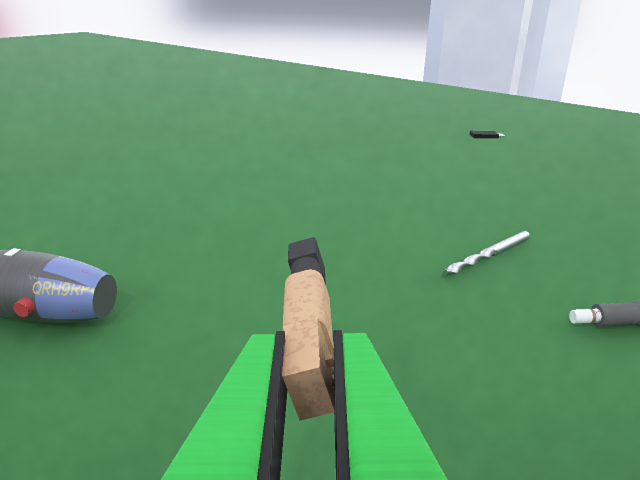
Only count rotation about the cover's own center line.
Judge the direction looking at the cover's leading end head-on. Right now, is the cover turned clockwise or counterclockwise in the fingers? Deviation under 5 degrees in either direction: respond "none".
Clockwise
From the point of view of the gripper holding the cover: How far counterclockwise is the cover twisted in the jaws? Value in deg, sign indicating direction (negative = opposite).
+15
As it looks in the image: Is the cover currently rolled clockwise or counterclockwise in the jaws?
Counterclockwise
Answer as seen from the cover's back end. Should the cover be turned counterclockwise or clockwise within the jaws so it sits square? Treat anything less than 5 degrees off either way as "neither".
Clockwise
